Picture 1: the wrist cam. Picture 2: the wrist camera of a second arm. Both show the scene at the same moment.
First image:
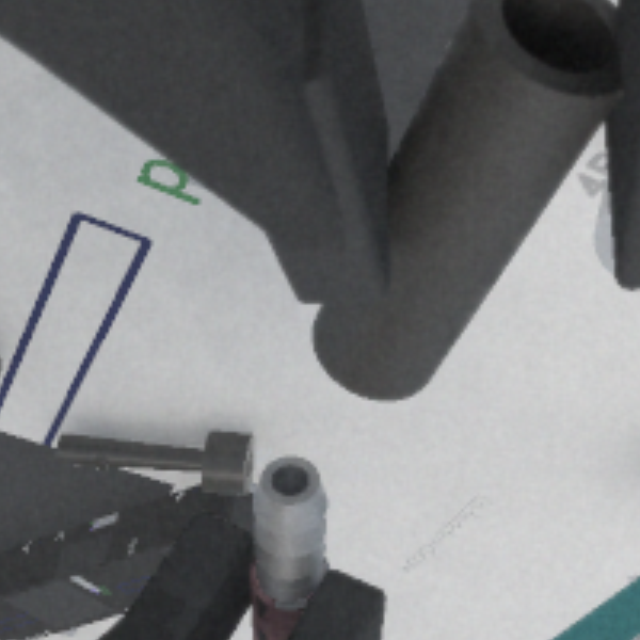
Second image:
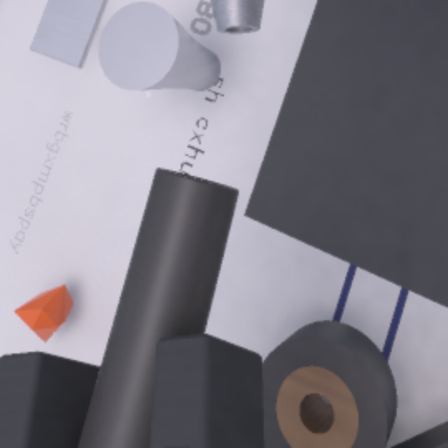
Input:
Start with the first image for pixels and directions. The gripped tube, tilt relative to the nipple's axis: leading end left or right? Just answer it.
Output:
left
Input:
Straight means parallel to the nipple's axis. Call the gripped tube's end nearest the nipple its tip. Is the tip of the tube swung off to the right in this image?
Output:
No.
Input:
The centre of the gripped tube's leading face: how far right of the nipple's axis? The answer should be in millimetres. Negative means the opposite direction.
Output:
+8.8
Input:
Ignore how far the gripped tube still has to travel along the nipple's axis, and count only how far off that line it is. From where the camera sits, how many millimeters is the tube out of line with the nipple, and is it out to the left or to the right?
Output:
8.8 mm, to the right
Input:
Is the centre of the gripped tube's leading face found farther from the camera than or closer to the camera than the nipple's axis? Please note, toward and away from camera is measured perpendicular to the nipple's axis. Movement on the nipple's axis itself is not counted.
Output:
farther
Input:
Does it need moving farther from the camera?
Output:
No.
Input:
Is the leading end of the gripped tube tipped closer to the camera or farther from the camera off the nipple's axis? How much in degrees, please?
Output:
8° farther
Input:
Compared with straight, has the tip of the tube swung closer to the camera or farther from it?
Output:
farther
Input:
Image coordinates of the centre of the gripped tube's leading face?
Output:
[375, 345]
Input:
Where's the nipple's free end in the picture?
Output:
[290, 480]
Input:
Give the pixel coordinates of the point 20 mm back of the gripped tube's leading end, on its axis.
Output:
[437, 236]
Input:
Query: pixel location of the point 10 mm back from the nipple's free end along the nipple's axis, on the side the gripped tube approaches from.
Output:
[290, 429]
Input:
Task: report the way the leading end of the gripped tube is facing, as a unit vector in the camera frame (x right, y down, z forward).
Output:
[-0.38, 0.51, 0.77]
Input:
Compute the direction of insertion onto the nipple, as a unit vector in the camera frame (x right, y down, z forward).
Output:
[-0.13, 0.65, 0.75]
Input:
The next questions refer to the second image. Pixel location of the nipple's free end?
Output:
[238, 29]
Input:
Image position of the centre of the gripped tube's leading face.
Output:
[198, 178]
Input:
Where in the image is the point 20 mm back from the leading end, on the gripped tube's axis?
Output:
[163, 309]
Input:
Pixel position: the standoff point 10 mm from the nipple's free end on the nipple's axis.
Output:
[240, 91]
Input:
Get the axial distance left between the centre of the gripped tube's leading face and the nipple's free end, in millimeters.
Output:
23.2
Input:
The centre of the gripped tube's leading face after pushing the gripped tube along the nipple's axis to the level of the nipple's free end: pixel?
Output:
[196, 36]
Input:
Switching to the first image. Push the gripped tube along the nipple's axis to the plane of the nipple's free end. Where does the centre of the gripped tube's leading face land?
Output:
[365, 470]
